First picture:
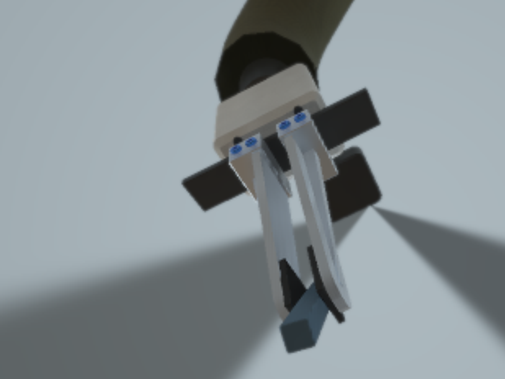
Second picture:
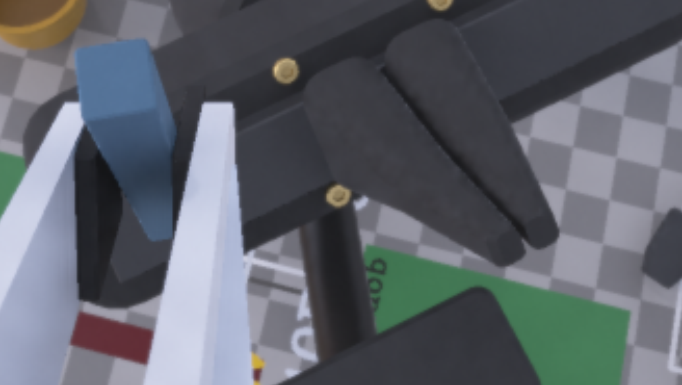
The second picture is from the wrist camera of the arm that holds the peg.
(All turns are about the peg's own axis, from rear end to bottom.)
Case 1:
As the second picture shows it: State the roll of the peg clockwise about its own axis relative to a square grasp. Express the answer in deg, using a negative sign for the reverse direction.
-9.5

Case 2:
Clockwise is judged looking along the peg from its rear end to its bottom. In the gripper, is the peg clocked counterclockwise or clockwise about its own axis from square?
Counterclockwise
